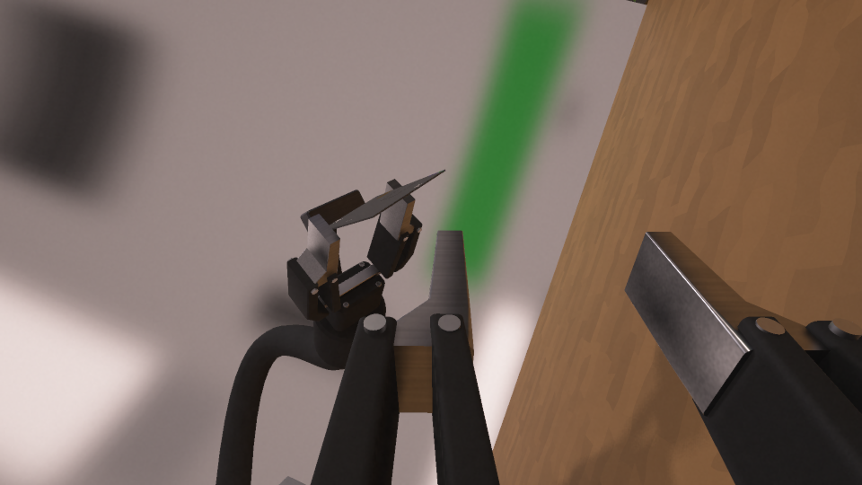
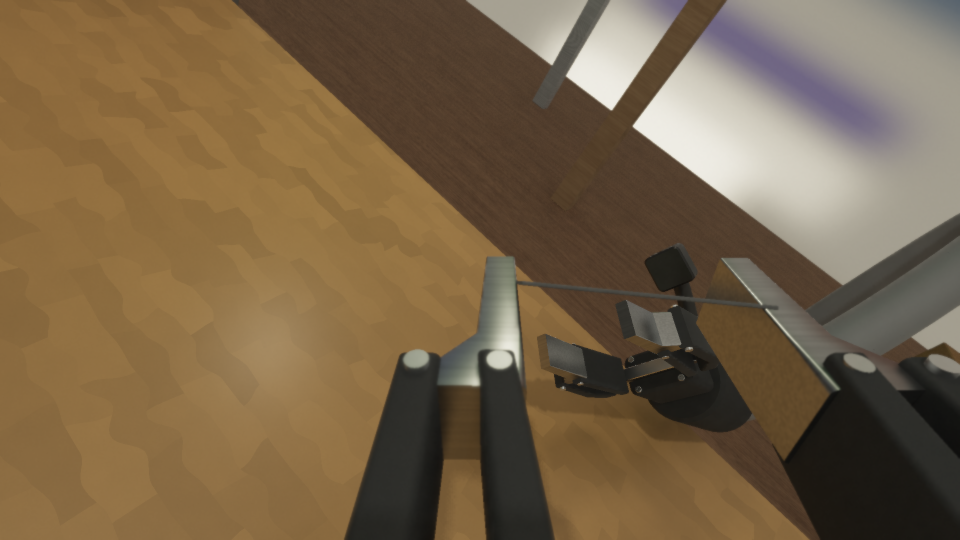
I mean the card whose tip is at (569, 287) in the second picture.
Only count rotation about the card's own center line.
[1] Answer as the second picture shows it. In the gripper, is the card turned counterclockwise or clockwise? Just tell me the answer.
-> Clockwise
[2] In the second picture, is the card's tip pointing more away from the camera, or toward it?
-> Away
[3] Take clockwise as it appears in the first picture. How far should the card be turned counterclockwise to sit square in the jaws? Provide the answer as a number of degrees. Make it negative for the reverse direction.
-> -5
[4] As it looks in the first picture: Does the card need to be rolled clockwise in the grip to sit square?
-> Yes
